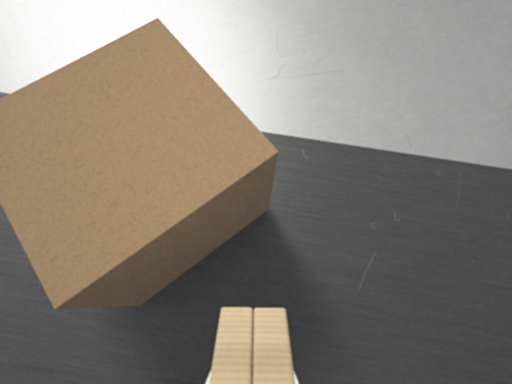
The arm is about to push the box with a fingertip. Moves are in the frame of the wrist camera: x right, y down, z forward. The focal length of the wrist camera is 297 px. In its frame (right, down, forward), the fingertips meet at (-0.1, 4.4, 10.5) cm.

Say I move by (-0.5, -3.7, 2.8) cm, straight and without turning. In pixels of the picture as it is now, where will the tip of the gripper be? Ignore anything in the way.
(243, 206)

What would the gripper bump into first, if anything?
The box

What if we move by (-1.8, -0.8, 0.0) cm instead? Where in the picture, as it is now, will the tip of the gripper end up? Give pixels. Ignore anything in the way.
(203, 293)

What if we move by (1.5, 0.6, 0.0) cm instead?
(295, 332)

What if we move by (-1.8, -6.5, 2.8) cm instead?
(212, 144)

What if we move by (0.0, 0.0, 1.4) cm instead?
(253, 302)

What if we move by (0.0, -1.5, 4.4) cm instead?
(254, 250)

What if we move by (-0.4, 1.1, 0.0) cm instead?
(241, 348)
